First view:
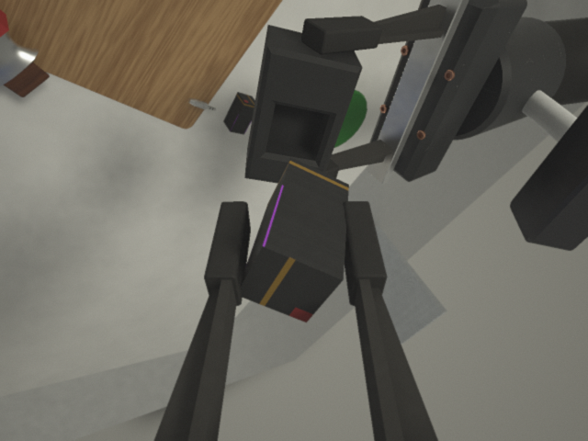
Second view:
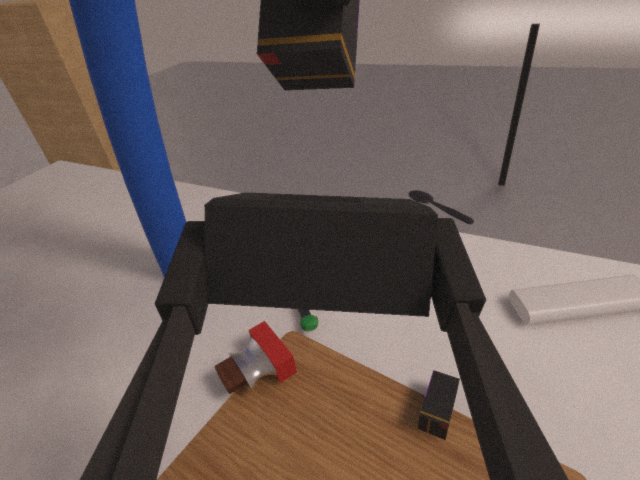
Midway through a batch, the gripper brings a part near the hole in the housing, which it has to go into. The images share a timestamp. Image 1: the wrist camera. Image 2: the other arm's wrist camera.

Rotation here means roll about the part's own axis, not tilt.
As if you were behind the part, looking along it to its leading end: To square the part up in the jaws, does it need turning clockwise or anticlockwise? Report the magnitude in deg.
Anticlockwise, 24 degrees

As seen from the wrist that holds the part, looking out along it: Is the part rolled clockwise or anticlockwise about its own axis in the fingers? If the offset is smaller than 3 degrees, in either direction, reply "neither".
Clockwise
